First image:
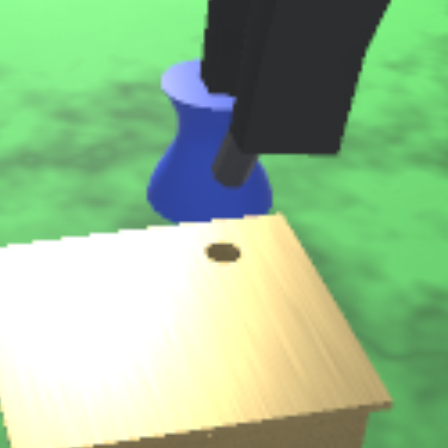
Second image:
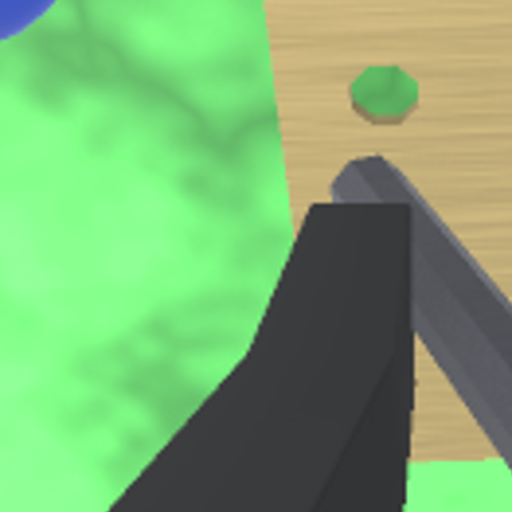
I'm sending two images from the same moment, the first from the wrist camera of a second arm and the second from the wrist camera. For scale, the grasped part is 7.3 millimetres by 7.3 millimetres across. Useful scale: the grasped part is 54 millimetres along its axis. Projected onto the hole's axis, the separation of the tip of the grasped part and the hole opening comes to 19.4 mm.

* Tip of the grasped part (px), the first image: (229, 173)
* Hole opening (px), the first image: (223, 252)
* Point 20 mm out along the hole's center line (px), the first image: (228, 172)
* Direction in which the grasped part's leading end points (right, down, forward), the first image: [-0.15, 0.38, 0.91]
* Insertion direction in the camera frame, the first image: [0.03, 0.70, 0.72]
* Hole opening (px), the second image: (384, 95)
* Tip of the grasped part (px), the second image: (366, 190)
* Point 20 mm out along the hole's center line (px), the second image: (371, 196)
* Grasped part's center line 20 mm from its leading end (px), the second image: (436, 282)
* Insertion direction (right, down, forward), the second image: [0.00, -0.44, 0.90]
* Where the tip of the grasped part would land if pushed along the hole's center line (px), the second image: (380, 93)
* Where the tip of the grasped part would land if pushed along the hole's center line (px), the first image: (224, 251)
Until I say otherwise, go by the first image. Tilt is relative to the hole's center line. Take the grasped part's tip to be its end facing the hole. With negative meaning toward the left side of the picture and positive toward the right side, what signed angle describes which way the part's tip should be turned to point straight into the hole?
+13.7°
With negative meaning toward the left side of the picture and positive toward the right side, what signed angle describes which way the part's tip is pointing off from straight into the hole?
-13.7°
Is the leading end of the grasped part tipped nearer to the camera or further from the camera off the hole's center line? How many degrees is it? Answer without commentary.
Further, 19.7 degrees
